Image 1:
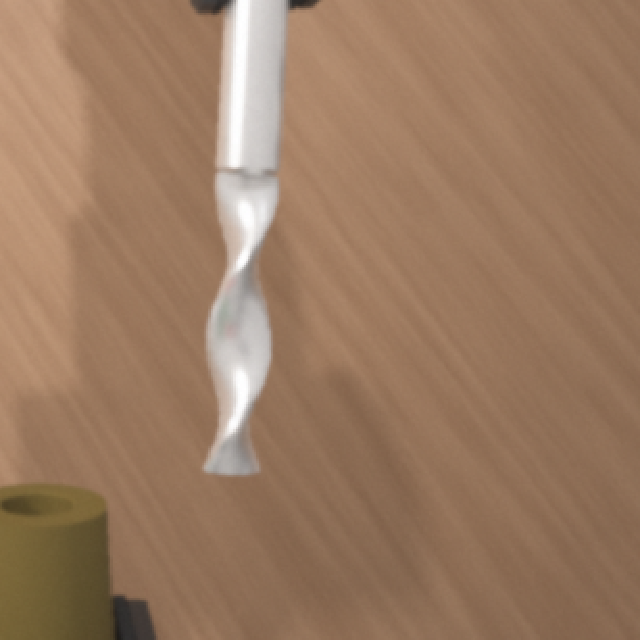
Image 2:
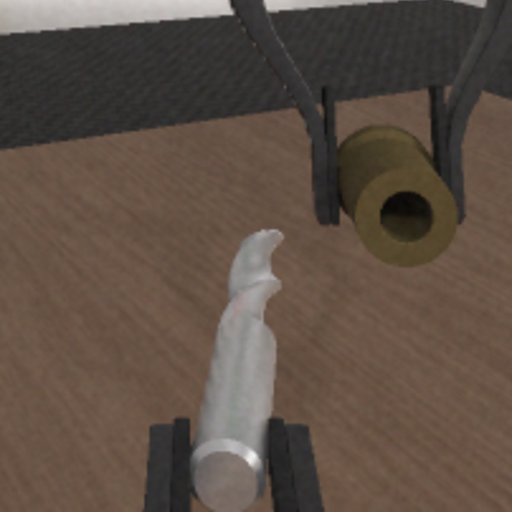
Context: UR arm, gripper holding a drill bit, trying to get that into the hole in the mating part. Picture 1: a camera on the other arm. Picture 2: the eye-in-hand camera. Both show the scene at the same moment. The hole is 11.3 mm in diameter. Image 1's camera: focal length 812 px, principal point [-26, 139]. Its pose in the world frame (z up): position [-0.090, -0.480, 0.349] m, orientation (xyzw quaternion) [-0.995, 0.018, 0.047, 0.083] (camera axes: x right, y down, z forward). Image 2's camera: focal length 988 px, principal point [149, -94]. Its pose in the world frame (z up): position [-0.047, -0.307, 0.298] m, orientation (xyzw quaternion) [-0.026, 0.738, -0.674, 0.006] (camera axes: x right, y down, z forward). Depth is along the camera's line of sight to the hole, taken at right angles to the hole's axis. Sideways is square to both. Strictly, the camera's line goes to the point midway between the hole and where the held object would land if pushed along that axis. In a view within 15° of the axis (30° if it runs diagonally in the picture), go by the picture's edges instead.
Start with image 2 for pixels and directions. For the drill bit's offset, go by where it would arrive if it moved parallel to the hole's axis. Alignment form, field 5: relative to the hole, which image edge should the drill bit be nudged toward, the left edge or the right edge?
Right edge
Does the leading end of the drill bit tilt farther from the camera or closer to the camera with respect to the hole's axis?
Farther
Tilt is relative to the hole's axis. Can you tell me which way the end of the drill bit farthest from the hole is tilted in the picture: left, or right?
Left
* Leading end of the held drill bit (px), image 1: [231, 470]
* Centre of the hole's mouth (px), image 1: [36, 503]
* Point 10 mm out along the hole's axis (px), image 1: [34, 437]
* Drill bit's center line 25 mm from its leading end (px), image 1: [239, 313]
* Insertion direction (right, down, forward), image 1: [0.03, 0.99, -0.13]
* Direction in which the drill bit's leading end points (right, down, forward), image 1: [-0.08, 0.99, -0.09]
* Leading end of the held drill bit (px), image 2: [261, 242]
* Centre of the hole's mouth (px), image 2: [406, 217]
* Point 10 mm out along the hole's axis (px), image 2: [416, 235]
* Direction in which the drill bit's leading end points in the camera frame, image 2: [0.16, -0.02, 0.99]
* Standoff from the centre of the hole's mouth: 3 mm
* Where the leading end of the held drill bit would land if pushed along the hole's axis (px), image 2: [260, 236]
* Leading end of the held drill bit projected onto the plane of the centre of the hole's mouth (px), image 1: [232, 491]
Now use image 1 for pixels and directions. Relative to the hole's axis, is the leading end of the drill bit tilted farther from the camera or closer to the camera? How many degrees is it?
1.1° farther
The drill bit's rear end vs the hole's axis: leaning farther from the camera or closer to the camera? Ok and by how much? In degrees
1.1° closer
